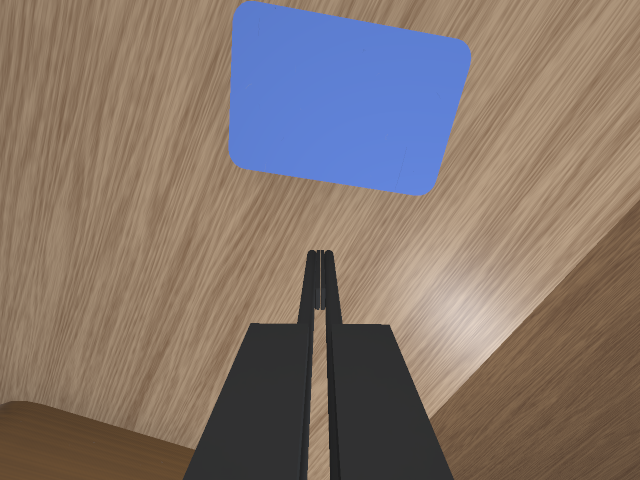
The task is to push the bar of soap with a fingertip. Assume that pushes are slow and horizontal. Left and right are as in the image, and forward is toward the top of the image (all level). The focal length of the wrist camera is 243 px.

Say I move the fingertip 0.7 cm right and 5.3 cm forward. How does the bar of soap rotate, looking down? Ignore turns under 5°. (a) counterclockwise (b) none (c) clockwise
b

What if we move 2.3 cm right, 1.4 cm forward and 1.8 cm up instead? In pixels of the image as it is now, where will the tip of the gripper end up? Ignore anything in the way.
(372, 243)

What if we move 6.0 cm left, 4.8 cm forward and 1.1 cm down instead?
(204, 162)

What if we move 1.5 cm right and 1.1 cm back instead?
(347, 276)

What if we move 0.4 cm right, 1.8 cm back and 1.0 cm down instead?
(327, 279)
